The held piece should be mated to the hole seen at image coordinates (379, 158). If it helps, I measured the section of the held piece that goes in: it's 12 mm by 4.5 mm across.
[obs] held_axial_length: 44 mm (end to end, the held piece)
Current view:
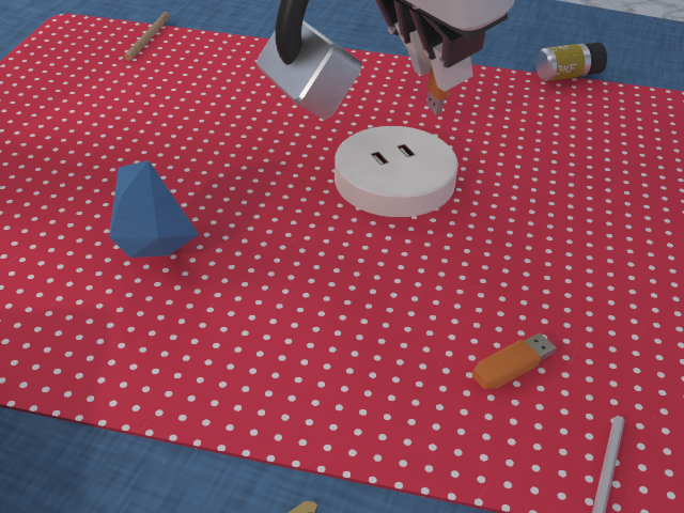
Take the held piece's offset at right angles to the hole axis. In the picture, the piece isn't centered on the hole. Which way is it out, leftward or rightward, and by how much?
Rightward, 31 mm
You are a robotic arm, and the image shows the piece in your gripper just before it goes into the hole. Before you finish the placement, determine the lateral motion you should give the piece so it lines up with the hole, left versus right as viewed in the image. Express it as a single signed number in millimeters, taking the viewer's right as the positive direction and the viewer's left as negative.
-31 mm
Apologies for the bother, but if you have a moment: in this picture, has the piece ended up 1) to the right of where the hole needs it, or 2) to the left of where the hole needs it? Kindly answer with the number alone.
1
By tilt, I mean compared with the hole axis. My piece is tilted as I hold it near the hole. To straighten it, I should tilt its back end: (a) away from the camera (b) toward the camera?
a
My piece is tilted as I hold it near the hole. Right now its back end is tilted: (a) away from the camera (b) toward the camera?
b
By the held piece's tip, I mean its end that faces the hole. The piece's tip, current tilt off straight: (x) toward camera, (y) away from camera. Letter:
y
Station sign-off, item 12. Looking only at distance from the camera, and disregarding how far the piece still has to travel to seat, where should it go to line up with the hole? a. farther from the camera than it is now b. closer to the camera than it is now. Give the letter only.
b
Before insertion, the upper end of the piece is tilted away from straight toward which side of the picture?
Right
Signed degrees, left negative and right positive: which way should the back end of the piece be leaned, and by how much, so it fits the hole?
-4°
